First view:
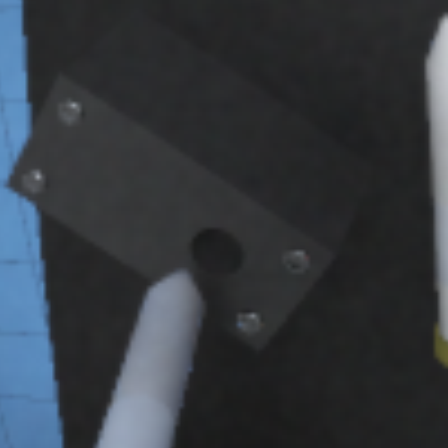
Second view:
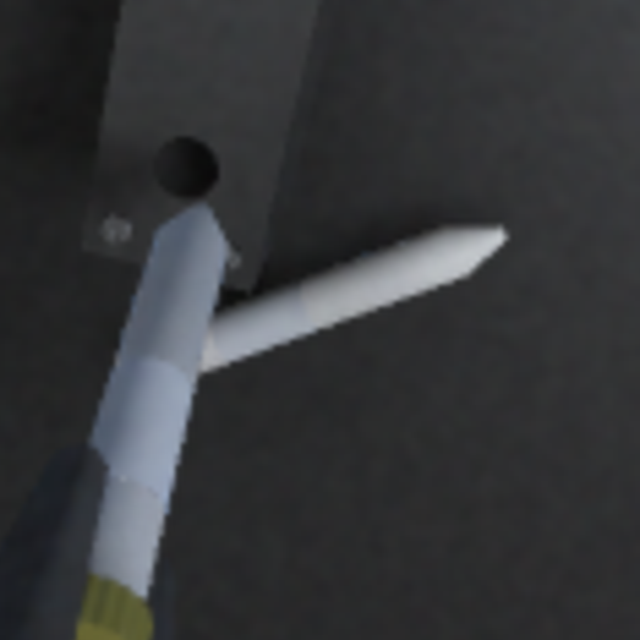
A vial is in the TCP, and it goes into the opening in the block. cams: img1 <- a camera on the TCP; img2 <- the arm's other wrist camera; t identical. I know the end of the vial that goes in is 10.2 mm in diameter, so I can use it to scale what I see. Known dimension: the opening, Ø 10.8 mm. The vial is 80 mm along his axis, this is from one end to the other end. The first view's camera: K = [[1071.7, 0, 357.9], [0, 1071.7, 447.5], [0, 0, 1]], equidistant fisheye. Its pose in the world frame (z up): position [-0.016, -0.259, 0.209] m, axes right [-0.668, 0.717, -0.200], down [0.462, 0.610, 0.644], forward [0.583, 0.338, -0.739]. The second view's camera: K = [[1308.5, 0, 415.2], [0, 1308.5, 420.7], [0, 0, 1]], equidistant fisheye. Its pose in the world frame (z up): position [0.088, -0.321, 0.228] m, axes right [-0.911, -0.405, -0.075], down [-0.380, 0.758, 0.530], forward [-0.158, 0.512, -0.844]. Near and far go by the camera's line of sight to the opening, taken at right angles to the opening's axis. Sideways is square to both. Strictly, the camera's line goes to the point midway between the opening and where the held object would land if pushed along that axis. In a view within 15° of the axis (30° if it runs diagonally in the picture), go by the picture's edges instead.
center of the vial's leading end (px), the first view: (183, 276)
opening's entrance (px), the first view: (217, 252)
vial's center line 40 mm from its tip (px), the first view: (140, 424)
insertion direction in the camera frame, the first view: [0.20, -0.64, 0.74]
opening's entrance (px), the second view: (186, 168)
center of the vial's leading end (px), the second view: (201, 211)
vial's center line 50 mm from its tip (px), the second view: (134, 450)
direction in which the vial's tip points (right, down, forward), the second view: [0.03, -0.66, 0.75]
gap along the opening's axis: 21 mm
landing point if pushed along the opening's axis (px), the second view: (230, 159)
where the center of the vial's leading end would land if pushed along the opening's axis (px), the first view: (219, 219)
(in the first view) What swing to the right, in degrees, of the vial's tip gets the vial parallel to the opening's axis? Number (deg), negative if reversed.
9
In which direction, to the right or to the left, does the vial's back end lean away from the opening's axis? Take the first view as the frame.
right
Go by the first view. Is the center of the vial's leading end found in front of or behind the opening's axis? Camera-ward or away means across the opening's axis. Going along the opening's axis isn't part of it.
in front
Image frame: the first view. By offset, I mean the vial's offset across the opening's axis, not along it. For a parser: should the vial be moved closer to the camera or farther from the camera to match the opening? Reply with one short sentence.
It should be moved farther from the camera.
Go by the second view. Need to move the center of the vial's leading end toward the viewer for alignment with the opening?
no
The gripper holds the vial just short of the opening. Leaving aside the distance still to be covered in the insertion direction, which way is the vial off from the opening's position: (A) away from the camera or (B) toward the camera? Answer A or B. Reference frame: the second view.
B
